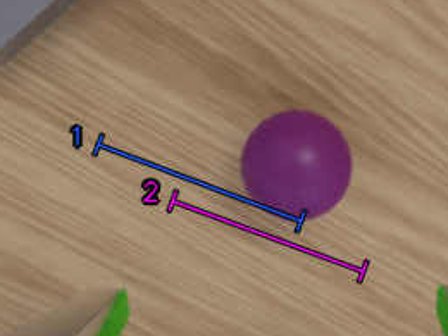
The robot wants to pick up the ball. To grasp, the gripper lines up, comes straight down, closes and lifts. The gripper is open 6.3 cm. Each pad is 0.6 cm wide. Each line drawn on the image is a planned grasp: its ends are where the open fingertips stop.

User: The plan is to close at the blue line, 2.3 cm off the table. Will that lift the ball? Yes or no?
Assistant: No
